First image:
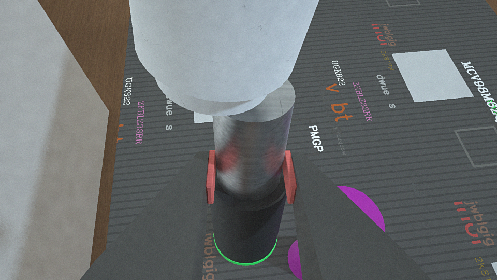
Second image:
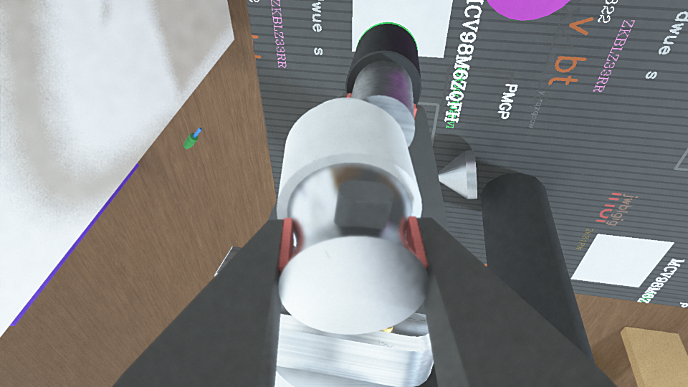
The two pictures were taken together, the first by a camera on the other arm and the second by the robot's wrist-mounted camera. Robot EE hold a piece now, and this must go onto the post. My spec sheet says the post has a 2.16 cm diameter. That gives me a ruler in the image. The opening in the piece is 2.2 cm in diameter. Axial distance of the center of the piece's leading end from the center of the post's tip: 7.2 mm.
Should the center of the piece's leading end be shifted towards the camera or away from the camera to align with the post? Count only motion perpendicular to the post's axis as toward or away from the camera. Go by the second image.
towards
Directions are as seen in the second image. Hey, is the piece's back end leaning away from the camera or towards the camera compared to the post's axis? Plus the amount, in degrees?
away, 5°
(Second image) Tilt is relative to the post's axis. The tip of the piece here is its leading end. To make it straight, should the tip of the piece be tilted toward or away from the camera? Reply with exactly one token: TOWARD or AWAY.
AWAY
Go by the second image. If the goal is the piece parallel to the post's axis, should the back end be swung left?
yes
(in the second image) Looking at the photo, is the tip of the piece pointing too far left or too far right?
It's pointing too far left.
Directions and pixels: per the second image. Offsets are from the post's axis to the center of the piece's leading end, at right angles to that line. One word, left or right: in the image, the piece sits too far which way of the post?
left
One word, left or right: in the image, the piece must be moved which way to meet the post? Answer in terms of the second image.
right
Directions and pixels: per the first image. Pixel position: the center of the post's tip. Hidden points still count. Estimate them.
(253, 92)
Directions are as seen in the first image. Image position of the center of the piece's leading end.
(214, 72)
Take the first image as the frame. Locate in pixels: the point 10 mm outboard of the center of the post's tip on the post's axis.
(254, 58)
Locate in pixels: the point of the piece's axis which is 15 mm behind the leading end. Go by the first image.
(221, 14)
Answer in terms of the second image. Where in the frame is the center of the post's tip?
(378, 129)
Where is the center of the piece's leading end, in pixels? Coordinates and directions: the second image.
(345, 139)
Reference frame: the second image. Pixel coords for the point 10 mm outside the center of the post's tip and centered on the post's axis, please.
(377, 144)
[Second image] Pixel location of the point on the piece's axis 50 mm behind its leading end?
(352, 268)
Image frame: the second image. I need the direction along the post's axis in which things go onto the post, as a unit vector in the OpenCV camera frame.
[0.11, -0.54, 0.84]
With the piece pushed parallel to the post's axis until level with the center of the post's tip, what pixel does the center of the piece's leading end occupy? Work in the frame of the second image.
(347, 129)
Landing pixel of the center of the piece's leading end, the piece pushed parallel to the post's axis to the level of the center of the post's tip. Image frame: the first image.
(215, 96)
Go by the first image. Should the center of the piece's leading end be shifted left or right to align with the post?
right
